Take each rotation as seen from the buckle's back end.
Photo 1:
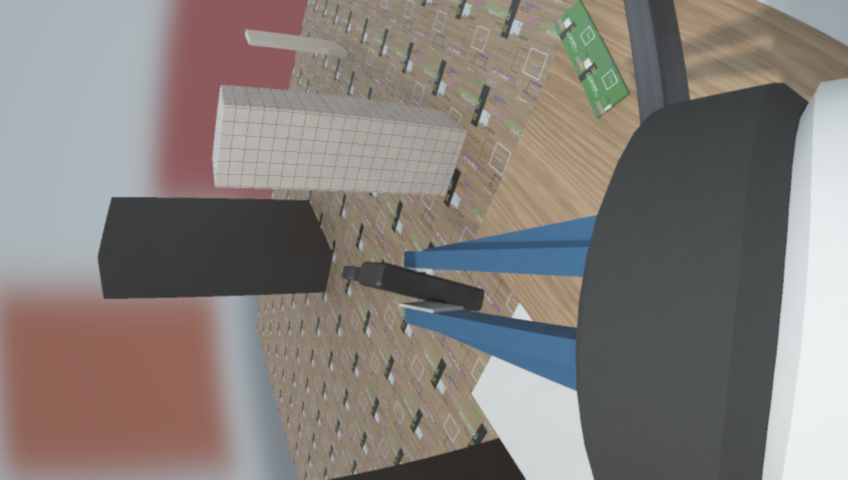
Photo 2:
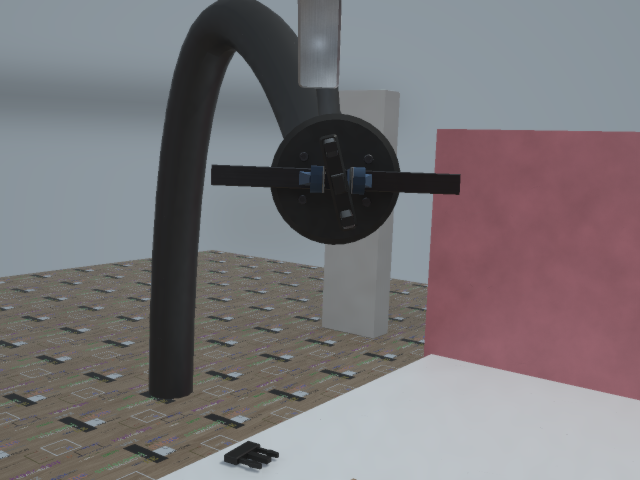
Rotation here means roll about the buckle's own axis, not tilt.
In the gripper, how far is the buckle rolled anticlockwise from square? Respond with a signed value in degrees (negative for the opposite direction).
-15

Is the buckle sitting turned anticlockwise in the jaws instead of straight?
no

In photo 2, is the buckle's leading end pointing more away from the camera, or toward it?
toward
